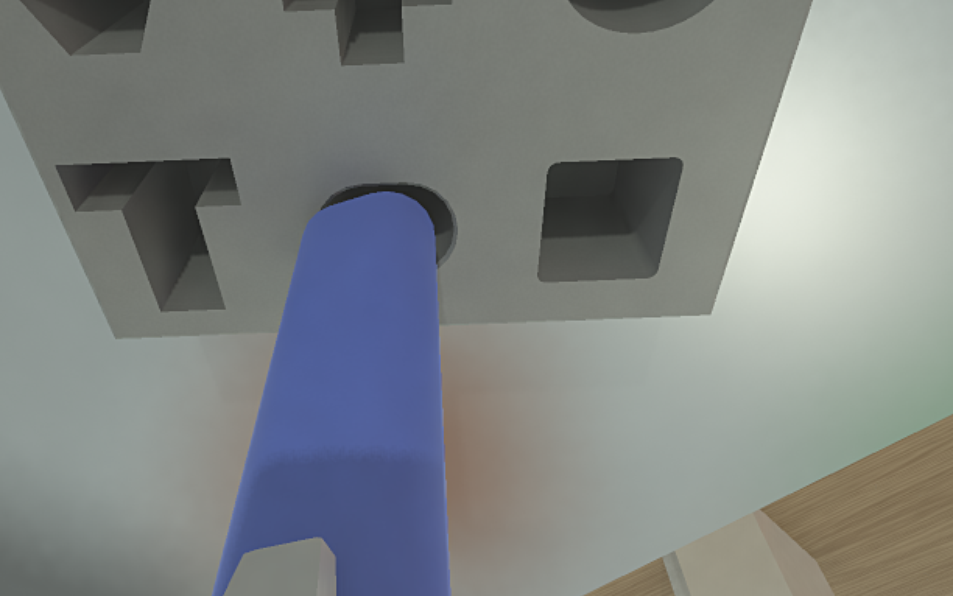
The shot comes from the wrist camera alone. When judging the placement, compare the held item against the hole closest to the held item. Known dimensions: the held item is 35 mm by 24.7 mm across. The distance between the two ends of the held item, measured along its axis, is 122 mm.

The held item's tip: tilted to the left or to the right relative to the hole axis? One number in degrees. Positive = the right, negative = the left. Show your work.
Tip at (368,240)
50 mm back along its center line: (356,362)
If it were straight, that would be at (357,358)
The difference has a component of 1.0 px to the left
At about 4.9 px/mm, that's 1.0 / 4.9 = 0.2 mm
Its tail end leans asin(0.2 / 50) = 0° that way
Answer: 0

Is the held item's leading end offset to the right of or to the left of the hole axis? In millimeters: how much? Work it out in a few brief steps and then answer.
Tip at (368,240), hole at (387,233)
Gap along the axis ≈ 3.0 mm
Pushed straight in, it lands at (369,235)
Its miss has a component of 17.7 px to the left
Scale that way ≈ 3.81 px/mm
Offset = 17.7 / 3.81 = 4.6 mm
Answer: 4.6 mm left

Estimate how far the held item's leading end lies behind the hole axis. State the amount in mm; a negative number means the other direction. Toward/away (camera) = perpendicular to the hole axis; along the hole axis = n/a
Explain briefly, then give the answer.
Tip at (368,240), hole at (387,233)
Gap along the axis ≈ 3.0 mm
Pushed straight in, it lands at (369,235)
Its miss has a component of 3.7 px away from the viewer
Scale that way ≈ 3.51 px/mm
Offset = 3.7 / 3.51 = 1.1 mm
Answer: 1.1

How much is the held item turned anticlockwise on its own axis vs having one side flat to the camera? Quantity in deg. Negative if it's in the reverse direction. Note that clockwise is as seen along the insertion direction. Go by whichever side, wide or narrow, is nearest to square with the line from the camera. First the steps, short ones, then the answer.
Across its tip, its midline runs from (312,257) to (427,223)
Square to the camera, that would run from (306,232) to (429,249)
So it's rolled about 26° anticlockwise
Answer: 26

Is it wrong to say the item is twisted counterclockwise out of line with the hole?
No

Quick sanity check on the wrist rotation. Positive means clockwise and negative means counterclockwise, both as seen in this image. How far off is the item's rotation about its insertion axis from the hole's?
-15°

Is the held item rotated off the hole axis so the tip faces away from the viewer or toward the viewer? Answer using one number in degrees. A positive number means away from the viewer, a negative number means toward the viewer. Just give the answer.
-1

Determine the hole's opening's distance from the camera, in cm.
17.7 cm

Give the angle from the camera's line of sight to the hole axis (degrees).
27

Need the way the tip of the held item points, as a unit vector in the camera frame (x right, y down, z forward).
[-0.01, -0.71, 0.70]
